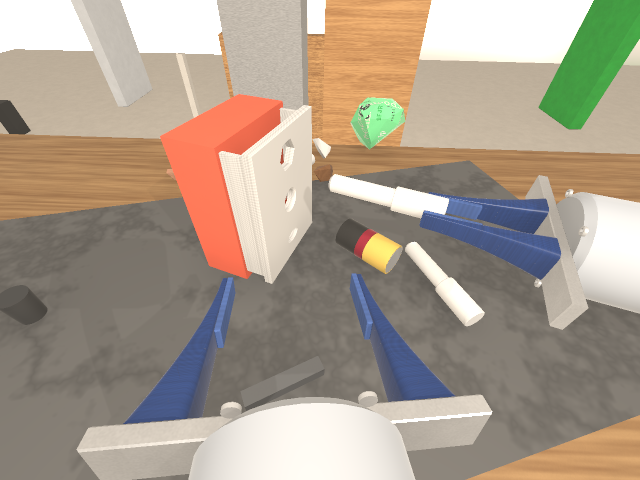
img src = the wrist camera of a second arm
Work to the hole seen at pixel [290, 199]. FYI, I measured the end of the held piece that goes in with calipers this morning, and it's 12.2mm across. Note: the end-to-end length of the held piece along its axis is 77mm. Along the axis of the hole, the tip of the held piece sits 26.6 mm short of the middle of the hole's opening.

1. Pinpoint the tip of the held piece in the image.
(330, 182)
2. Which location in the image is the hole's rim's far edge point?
(294, 200)
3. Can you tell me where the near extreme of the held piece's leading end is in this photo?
(329, 181)
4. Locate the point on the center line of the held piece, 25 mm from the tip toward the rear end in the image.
(365, 191)
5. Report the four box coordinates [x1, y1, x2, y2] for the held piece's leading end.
[328, 176, 333, 188]
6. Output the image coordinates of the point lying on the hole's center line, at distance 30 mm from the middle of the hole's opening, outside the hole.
(329, 209)
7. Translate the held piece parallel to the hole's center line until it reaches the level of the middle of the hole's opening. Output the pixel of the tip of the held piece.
(296, 174)
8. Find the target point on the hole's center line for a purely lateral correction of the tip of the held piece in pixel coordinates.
(324, 208)
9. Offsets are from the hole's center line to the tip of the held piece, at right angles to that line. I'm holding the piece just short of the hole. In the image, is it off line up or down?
up
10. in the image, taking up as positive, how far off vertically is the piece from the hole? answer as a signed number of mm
+18.6 mm
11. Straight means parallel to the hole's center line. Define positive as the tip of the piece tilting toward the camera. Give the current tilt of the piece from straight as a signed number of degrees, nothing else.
-2
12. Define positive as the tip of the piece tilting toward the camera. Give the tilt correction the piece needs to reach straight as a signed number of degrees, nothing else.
2
